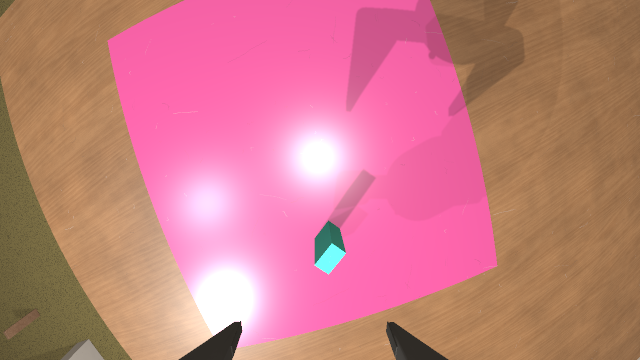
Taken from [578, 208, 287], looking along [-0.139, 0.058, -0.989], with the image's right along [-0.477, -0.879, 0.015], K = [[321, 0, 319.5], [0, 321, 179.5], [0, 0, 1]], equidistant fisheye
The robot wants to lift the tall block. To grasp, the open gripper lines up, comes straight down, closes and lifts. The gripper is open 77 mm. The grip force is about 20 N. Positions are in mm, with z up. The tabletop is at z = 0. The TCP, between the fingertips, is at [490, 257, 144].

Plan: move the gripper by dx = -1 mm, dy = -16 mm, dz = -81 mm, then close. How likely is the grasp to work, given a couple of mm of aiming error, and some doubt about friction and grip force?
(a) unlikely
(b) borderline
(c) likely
b
